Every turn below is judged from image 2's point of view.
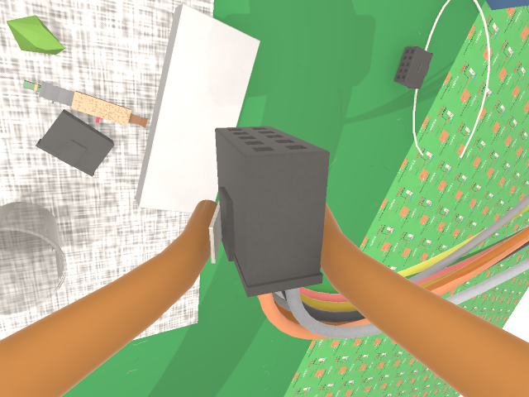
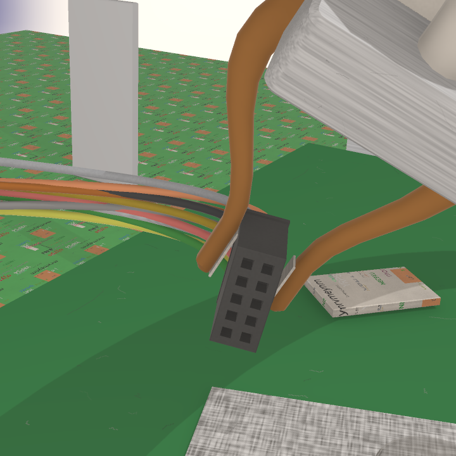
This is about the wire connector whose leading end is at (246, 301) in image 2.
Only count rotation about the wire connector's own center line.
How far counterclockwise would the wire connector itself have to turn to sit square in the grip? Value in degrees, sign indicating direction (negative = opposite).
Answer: -16
